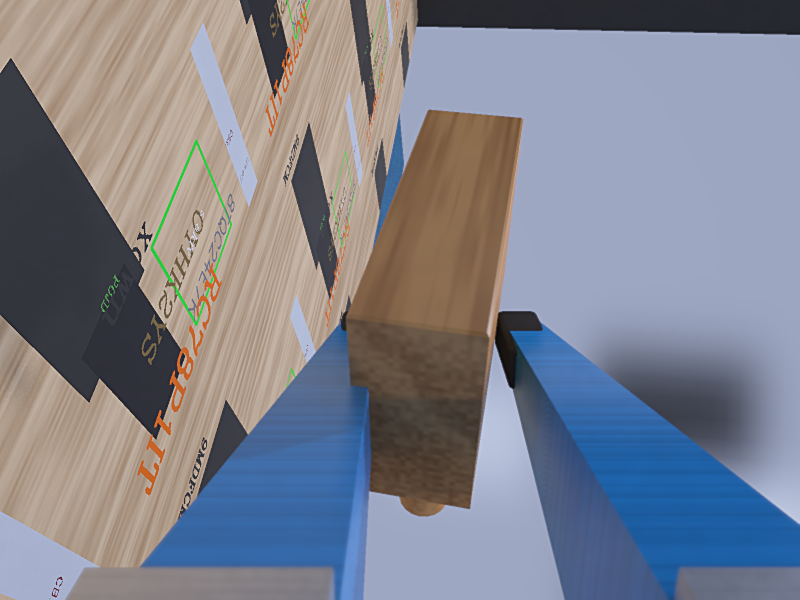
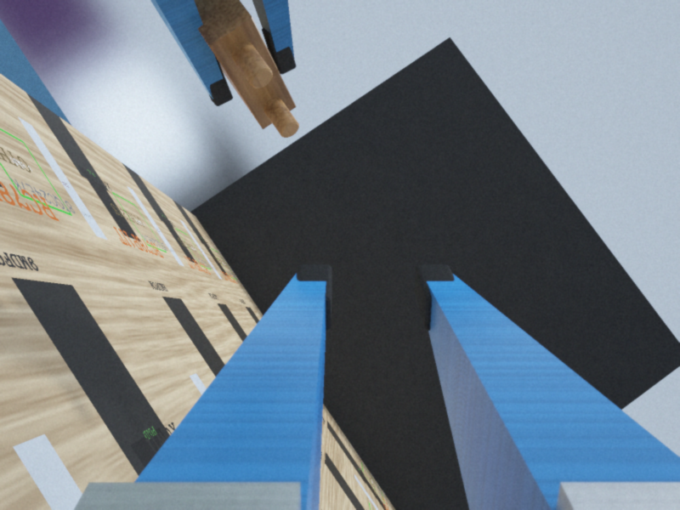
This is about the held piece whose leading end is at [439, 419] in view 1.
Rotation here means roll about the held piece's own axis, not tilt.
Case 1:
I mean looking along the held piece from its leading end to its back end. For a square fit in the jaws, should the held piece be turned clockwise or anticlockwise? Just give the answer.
Clockwise
